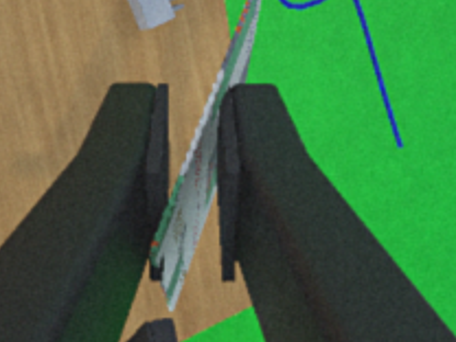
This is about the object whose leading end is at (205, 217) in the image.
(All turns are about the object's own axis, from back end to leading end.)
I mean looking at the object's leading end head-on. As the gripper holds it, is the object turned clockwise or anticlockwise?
anticlockwise

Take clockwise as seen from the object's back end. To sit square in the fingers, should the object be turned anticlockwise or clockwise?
anticlockwise

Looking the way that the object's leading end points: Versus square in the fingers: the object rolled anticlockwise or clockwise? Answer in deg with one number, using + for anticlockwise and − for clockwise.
-20
